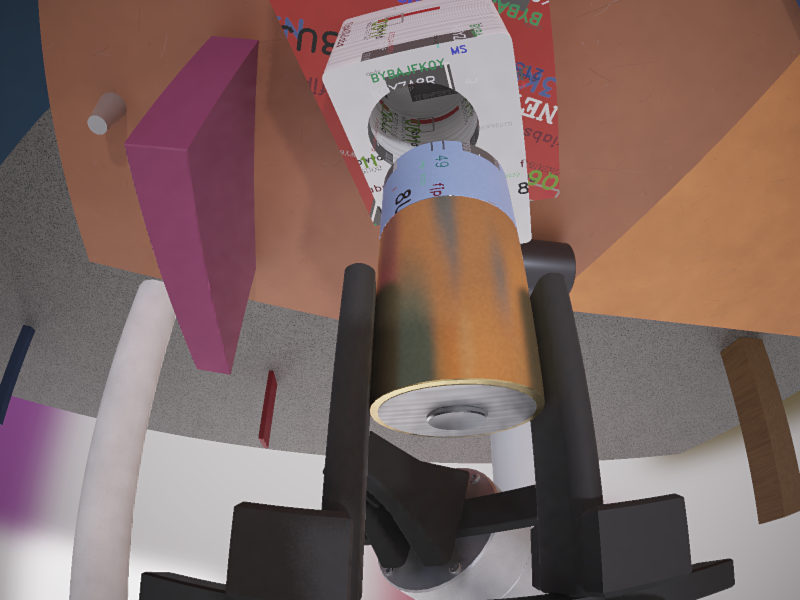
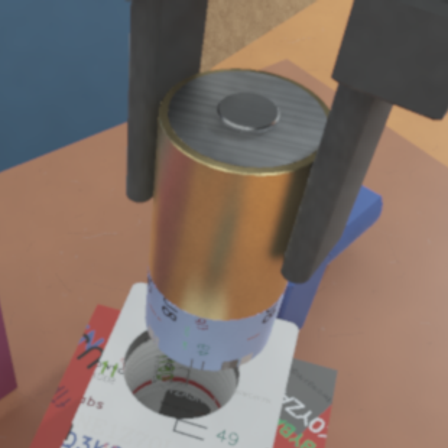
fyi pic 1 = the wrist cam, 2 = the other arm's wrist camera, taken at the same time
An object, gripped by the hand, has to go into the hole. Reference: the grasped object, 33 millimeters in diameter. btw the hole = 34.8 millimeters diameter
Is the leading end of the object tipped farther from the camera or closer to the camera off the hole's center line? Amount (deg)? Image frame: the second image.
0 deg
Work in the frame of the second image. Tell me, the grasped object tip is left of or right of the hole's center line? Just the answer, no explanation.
right
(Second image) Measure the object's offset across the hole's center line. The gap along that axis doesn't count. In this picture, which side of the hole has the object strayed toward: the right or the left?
It has strayed toward the right.
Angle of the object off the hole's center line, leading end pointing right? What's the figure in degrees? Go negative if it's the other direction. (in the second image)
0
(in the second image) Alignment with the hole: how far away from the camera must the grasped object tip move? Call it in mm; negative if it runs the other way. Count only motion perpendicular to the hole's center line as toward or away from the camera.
2.2
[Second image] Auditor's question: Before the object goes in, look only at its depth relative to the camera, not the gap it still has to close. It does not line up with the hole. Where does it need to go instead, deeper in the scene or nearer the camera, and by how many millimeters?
Deeper in the scene, 2.2 mm
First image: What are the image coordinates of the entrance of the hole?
(423, 131)
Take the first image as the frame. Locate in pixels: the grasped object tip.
(445, 190)
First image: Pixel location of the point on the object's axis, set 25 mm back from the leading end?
(450, 263)
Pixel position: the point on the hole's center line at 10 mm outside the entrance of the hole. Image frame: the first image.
(424, 149)
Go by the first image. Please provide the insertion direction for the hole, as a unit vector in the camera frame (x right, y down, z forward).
[0.02, -0.83, 0.56]
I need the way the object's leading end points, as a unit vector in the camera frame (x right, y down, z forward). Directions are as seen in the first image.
[0.02, -0.83, 0.56]
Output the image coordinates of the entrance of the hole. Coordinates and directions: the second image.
(181, 368)
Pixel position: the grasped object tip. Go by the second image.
(207, 318)
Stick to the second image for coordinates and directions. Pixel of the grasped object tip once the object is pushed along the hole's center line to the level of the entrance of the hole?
(196, 376)
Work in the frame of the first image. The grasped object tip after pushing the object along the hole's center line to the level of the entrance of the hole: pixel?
(440, 131)
